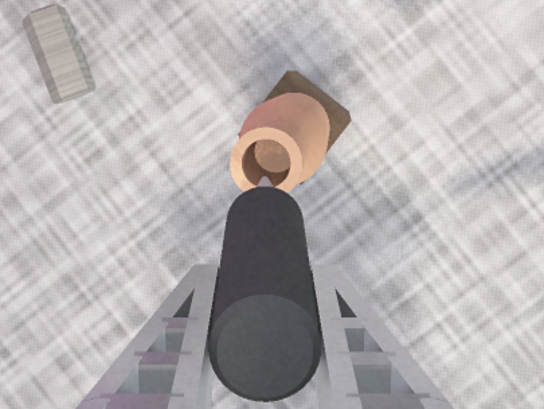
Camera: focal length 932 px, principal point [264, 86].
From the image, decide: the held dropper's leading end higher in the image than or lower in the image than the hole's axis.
Lower
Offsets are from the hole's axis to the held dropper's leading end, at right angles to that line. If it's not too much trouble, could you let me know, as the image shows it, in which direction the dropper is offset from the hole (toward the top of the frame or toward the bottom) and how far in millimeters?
Toward the bottom of the frame, 3.1 mm
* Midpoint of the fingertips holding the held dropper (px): [264, 285]
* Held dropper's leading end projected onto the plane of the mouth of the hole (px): [265, 179]
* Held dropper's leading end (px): [264, 180]
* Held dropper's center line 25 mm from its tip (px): [264, 215]
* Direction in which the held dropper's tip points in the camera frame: [0.00, -0.14, 0.99]
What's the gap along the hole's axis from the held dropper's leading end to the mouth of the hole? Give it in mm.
Hard to tell from nearly end-on: roughly 0 to 14 mm. A side view would help.
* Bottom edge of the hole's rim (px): [266, 188]
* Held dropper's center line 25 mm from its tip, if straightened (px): [253, 197]
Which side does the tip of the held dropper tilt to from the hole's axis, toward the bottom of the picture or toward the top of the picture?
Up
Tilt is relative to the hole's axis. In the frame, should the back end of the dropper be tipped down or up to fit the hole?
up
